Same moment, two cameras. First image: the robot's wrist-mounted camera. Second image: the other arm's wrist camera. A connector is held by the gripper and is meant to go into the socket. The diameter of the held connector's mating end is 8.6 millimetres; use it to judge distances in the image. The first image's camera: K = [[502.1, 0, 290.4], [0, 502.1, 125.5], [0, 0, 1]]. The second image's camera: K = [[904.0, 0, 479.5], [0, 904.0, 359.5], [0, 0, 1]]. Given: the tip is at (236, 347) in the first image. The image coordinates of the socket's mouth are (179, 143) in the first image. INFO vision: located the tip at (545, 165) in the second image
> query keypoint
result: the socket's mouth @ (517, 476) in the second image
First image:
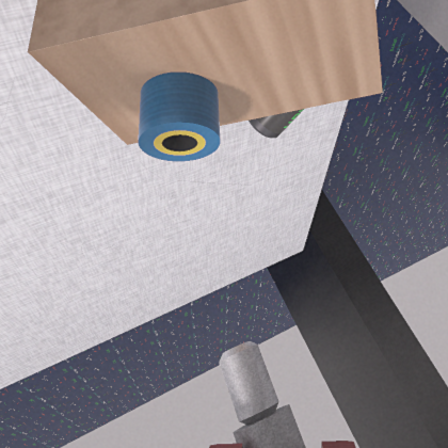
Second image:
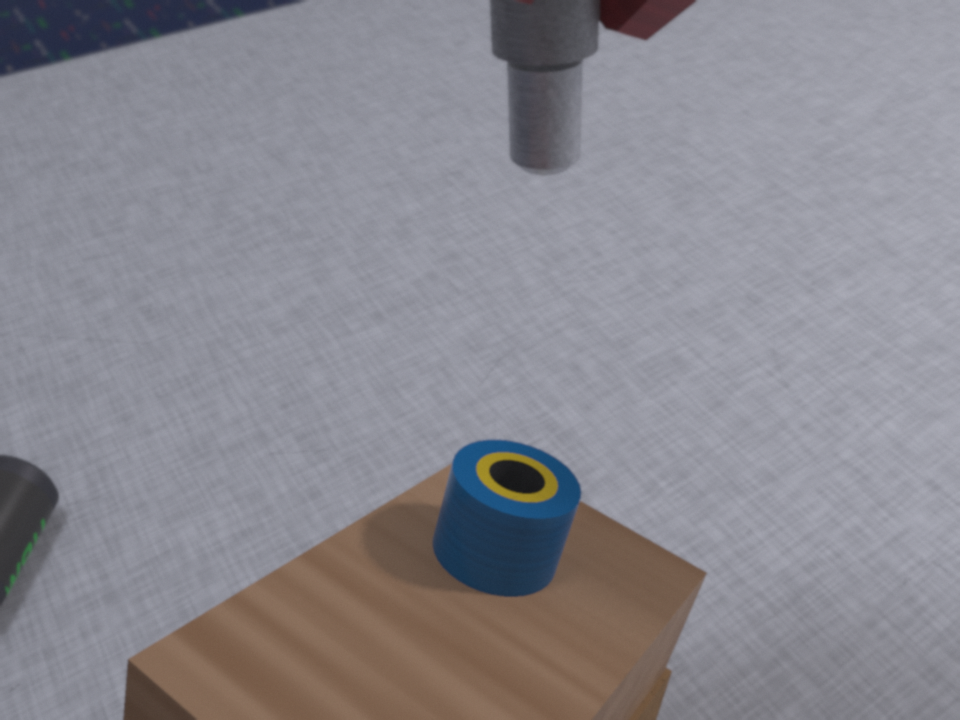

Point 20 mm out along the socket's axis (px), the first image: (179, 217)
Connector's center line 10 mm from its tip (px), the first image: (254, 397)
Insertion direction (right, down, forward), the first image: [-0.11, -0.86, 0.50]
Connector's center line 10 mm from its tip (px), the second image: (544, 84)
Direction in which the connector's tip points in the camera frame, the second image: [0.05, 0.82, 0.57]
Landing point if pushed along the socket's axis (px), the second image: (458, 492)
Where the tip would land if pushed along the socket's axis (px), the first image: (225, 141)

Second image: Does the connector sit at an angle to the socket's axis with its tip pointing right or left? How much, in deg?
13.9° right

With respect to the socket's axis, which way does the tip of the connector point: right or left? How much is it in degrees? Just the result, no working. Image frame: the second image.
13.9° right

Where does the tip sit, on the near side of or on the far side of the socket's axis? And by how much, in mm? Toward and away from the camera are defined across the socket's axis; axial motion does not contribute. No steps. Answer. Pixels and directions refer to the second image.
8.5 mm to the near side

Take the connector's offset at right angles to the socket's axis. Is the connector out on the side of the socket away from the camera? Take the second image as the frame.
No

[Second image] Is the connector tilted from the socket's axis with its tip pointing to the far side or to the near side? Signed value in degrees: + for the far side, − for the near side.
+11.2

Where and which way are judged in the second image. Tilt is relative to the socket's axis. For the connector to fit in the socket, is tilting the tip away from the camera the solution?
No

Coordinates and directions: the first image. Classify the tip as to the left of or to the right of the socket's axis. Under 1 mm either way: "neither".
Right

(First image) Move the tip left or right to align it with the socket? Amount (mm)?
11.6 mm left
